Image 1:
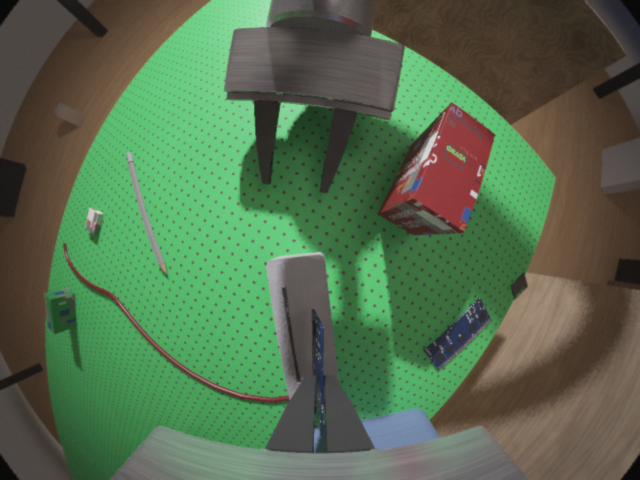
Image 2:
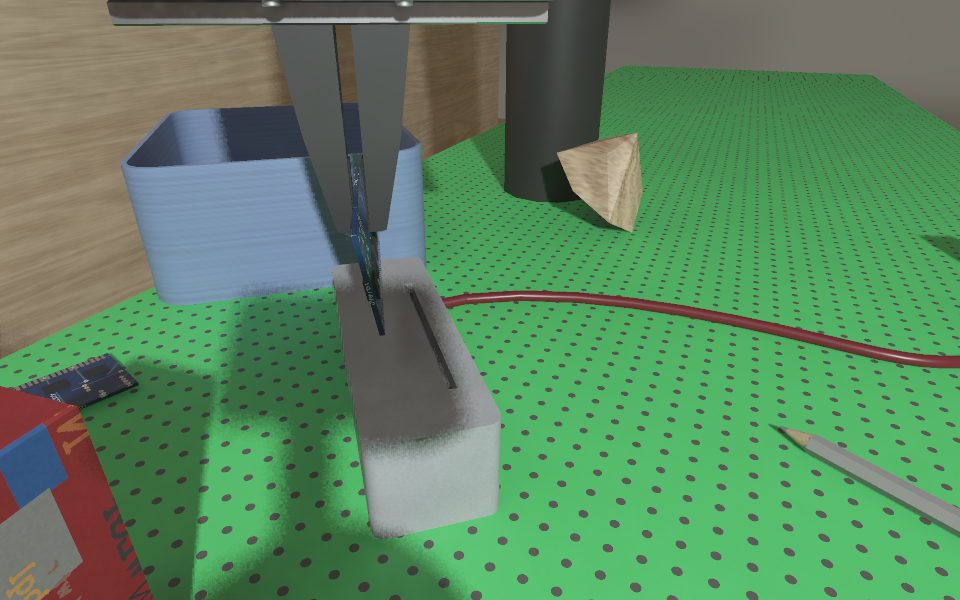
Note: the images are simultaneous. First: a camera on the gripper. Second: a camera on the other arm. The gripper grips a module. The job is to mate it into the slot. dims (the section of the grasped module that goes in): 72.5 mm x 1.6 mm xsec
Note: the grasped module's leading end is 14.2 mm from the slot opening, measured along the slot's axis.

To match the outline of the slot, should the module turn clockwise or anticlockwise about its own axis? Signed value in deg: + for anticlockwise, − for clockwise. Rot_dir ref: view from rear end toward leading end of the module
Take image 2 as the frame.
+7

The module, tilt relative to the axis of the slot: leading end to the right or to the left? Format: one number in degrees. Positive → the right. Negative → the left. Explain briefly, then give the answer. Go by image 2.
Leading end at [379, 282]
30 mm back along its center line: [357, 201]
If it were straight, that would be at [372, 198]
The difference has a component of 15.4 px to the left
At about 3.14 px/mm, that's 15.4 / 3.14 = 4.9 mm
Its rear end leans asin(4.9 / 30) = 9° that way, so its leading end points to the right
So: +9

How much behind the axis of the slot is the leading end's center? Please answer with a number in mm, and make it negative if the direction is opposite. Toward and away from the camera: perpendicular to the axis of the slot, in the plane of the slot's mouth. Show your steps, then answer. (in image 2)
Image 2: leading end at [379, 282], slot at [427, 327]
Image 1: leading end at [313, 361], slot at [291, 339]
Let g be the gap along the axis, d the offset away from image 2's camera, and s the offset to the right in image 2
s ≈ -15.6 mm
In image 2 it looks 16.5 mm out along the axis: 0.87 g + 0.5 d + 0.02 s = 16.5
In image 1 it looks 10.3 mm out along the axis: 0.42 g + 0.88 d + 0.23 s = 10.3
Solving: g = 14.1 mm, d = 9.0 mm
So: +9.0
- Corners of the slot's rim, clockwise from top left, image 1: [282, 289], [285, 289], [300, 382], [297, 382]
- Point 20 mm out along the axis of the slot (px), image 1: [287, 352]
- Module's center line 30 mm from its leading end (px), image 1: [321, 387]
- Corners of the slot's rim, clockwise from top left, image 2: [406, 285], [412, 284], [456, 385], [448, 386]
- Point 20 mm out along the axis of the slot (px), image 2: [425, 275]
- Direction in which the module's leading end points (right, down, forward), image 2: [0.16, 0.86, 0.49]
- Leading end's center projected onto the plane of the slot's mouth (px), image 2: [382, 318]
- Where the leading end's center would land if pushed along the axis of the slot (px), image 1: [313, 352]
